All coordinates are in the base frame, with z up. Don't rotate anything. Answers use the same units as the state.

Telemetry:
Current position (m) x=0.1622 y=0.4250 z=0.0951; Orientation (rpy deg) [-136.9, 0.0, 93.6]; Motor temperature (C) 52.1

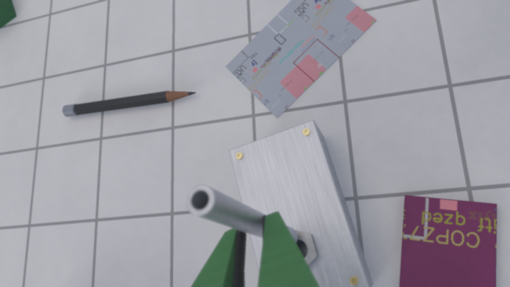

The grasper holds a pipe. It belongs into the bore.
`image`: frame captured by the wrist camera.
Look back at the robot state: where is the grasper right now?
x=0.1622 y=0.4250 z=0.0951
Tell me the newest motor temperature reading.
52.1 C
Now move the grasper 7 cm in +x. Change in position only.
x=0.0700 y=0.0000 z=0.0000
